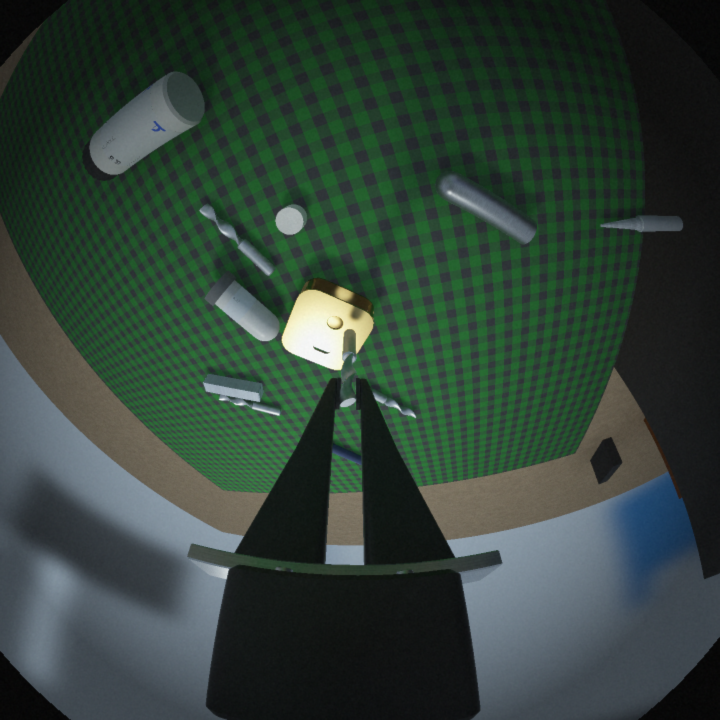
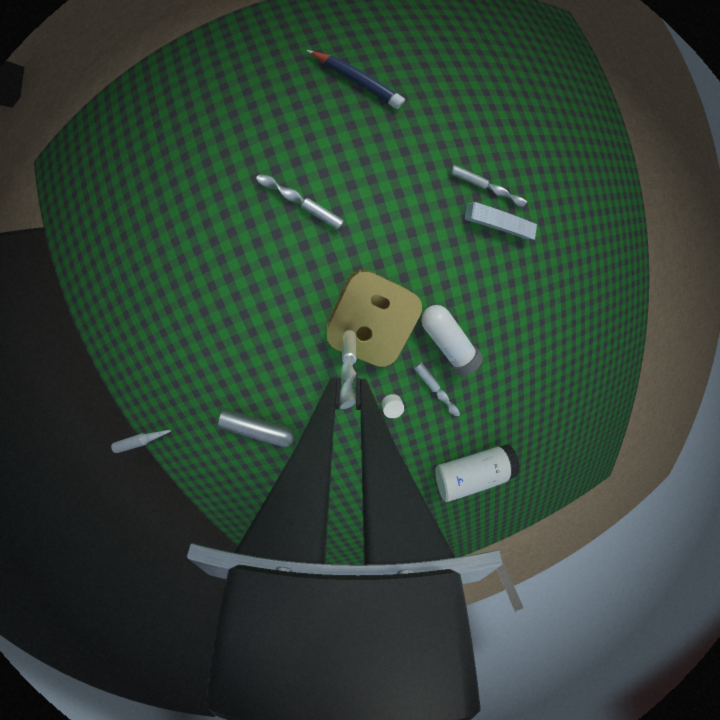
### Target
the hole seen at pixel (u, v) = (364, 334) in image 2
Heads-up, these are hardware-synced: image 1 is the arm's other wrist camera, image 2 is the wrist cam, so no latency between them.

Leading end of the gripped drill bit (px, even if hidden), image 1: (349, 333)
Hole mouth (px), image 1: (335, 323)
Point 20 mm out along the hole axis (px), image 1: (331, 338)
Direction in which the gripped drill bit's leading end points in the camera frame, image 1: [0.00, -0.53, 0.85]
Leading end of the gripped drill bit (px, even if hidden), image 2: (349, 335)
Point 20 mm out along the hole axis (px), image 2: (367, 342)
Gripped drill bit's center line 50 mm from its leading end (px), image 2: (348, 372)
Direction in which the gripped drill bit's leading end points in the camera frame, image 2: [0.00, -0.53, 0.85]
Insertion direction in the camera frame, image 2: [-0.08, -0.39, 0.92]
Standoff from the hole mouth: 9.8 mm
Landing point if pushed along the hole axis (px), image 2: (348, 331)
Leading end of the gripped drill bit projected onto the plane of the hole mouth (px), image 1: (350, 326)

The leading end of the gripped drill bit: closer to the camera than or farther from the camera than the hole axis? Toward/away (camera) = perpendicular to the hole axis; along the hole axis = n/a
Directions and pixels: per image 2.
Closer

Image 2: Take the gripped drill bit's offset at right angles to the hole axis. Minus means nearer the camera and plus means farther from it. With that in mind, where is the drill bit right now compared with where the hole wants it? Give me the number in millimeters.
-6.0 mm

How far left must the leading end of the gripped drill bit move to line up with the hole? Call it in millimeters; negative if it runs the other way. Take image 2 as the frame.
-11.3

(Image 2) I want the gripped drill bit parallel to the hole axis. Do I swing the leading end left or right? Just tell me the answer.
Left

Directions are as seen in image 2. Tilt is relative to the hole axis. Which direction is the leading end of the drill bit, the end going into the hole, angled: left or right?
right

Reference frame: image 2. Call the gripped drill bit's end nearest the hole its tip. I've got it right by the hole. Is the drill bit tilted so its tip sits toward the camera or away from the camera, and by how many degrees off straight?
Tip toward the camera, 7.5°

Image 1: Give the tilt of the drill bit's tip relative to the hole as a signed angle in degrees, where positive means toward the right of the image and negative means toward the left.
-2.8°

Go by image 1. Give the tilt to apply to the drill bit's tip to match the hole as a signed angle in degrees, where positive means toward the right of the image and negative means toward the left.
+2.8°
